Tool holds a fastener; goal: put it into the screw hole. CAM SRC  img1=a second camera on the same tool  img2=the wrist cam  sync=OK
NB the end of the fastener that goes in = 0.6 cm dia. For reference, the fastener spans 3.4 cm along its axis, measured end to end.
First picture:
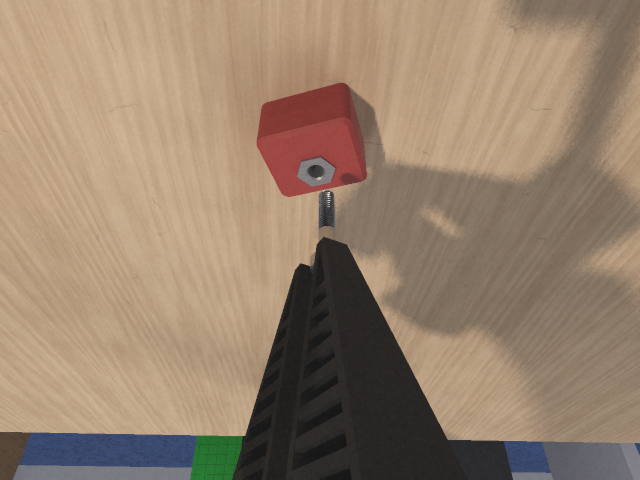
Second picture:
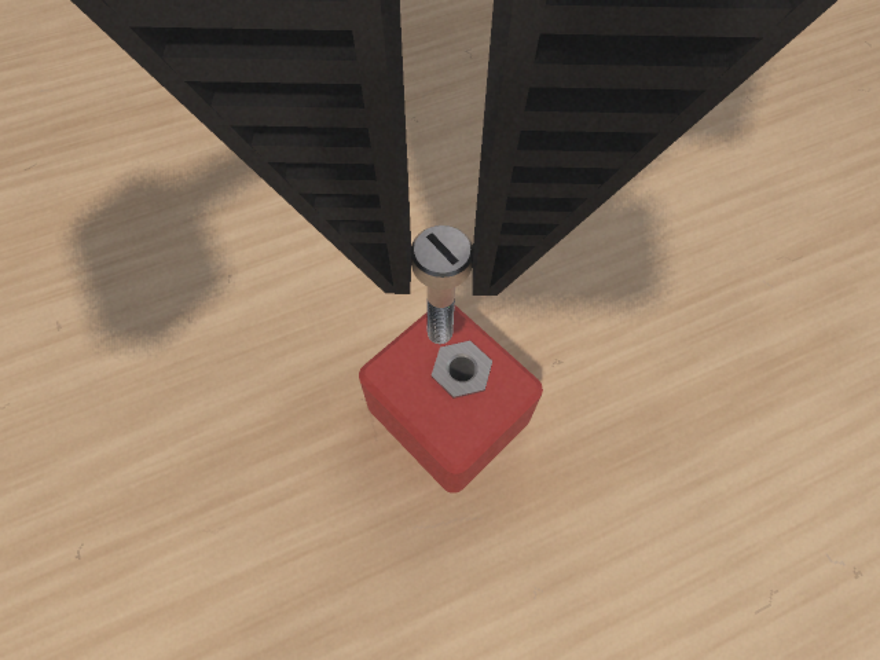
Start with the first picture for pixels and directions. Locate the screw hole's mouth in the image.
(316, 172)

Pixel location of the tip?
(326, 195)

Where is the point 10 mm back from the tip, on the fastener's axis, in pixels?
(326, 215)

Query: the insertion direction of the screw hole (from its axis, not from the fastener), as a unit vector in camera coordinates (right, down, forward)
[0.00, -0.78, 0.63]

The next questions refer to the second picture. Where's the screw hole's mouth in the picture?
(462, 368)

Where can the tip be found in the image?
(439, 333)

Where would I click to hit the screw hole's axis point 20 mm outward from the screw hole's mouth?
(465, 333)

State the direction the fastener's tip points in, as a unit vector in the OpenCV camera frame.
[-0.01, 0.45, 0.89]

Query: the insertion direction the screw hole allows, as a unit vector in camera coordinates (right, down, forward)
[-0.01, 0.45, 0.90]

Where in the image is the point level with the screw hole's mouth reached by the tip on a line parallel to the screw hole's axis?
(439, 362)

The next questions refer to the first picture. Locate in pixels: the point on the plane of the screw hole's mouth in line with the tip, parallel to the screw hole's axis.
(326, 164)

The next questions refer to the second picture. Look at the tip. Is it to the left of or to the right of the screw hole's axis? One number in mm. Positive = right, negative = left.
-5.8

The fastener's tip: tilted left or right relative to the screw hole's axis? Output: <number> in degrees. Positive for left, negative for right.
0

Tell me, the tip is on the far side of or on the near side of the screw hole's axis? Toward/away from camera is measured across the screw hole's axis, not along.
Far side

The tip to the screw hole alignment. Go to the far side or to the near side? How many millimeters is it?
Near side, 1.1 mm

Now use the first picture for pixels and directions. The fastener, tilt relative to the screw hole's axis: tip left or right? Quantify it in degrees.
0 degrees
